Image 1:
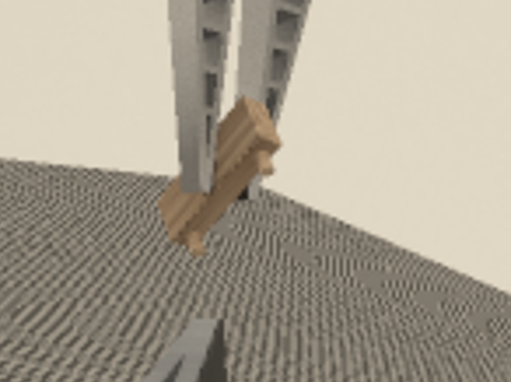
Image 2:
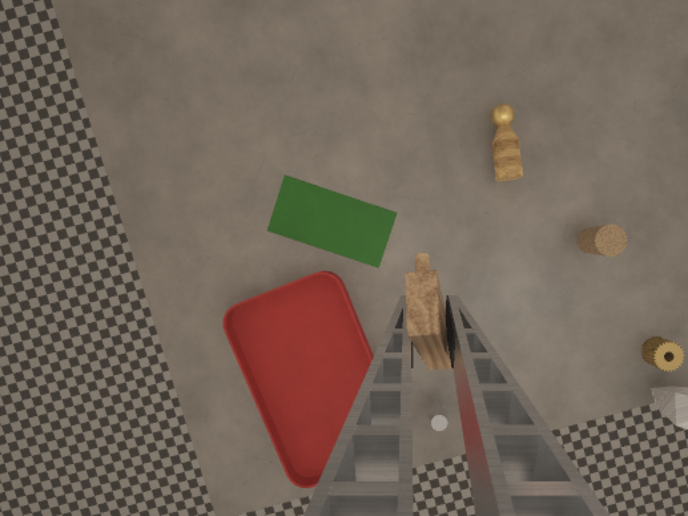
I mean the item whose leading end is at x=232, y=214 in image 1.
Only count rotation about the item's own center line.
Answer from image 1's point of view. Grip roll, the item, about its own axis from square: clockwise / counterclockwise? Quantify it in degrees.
10 degrees clockwise
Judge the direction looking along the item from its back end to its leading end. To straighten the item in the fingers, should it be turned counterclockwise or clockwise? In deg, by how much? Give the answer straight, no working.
10 degrees clockwise
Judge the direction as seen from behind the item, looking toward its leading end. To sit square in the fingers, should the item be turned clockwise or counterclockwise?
clockwise
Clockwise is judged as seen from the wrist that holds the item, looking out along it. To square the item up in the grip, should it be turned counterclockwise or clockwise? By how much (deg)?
10 degrees clockwise
